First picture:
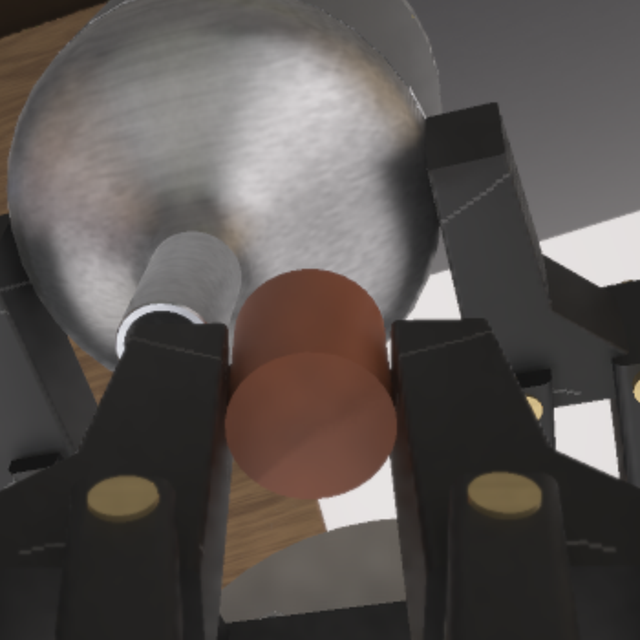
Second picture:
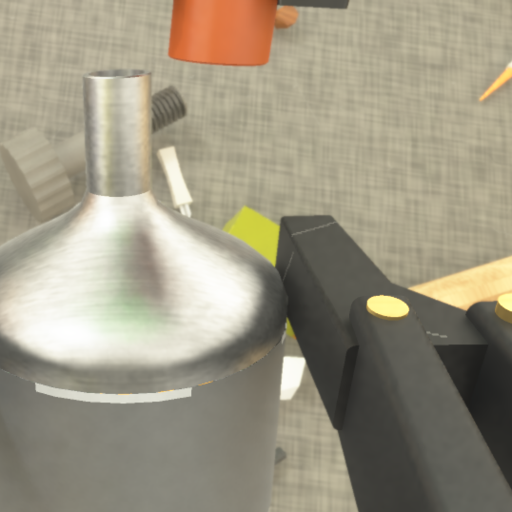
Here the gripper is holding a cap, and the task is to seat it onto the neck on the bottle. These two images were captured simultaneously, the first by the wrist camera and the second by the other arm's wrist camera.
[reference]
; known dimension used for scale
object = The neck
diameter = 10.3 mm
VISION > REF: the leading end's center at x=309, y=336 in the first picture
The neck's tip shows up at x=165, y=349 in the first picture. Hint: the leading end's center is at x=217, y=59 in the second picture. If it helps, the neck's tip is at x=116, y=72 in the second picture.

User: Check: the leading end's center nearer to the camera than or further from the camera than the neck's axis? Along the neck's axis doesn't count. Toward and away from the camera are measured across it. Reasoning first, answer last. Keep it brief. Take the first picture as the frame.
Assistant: The first picture: leading end at x=309, y=336, neck at x=165, y=349
The second picture: leading end at x=217, y=59, neck at x=116, y=72
Let g be the gap along the axis, d the offset away from the first picture's camera, and s the offset to the right in the first picture
s ≈ 12.9 mm
In the first picture it looks -6.1 mm out along the axis: 0.5 g + 0.86 d - 0.09 s = -6.1
In the second picture it looks 1.2 mm out along the axis: 0.99 g - 0.1 d - 0.06 s = 1.2
Solving: g = 1.3 mm, d = -6.5 mm
Answer: Nearer

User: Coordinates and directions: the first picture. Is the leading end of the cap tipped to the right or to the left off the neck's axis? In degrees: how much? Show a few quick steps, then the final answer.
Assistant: Leading end at x=309, y=336
10 mm back along its center line: x=310, y=388
If it were straight, that would be at x=299, y=389
The difference has a component of 10.0 px to the right
At about 11.39 px/mm, that's 10.0 / 11.39 = 0.9 mm
Its tail end leans asin(0.9 / 10) = 5° that way, so its leading end points to the left
Answer: Left, 5 degrees

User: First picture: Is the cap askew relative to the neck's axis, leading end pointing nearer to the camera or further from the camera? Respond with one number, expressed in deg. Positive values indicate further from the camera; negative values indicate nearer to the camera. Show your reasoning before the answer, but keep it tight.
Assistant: If it were straight, the cap would be seen about 28° from end-on
It's seen about 27° from end-on
Its tail end leans 28 - 27 = 1° nearer to the camera, so its leading end points further from the camera
Answer: 1
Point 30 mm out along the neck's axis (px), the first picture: x=93, y=529
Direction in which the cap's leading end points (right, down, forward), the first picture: [0.06, -0.50, 0.87]
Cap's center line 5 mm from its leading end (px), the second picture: x=222, y=23
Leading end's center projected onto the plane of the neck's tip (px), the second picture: x=216, y=69
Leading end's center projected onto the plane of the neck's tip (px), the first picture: x=310, y=330
